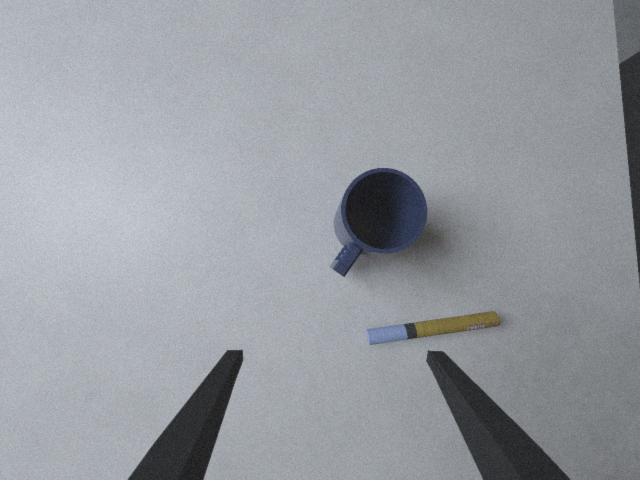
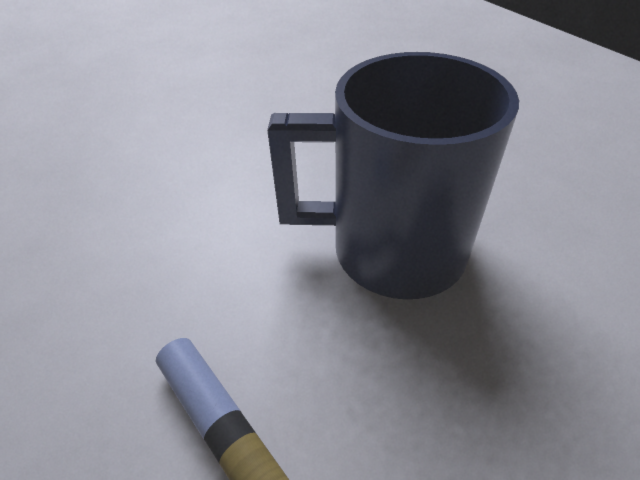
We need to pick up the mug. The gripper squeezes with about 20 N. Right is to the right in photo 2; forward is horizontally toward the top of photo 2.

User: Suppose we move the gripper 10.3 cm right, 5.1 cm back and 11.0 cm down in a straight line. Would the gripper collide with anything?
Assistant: Yes
